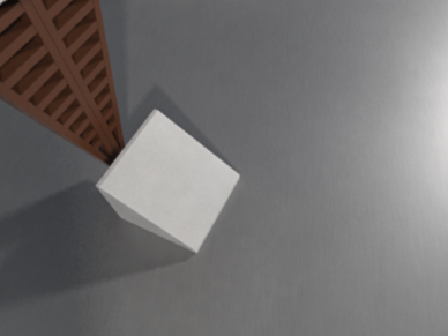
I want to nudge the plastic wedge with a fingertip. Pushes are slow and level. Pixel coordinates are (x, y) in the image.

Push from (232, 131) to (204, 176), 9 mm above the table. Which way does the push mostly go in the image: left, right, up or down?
down

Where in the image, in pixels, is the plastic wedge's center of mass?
(166, 181)

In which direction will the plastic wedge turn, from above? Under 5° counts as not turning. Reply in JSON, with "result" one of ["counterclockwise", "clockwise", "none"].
{"result": "clockwise"}
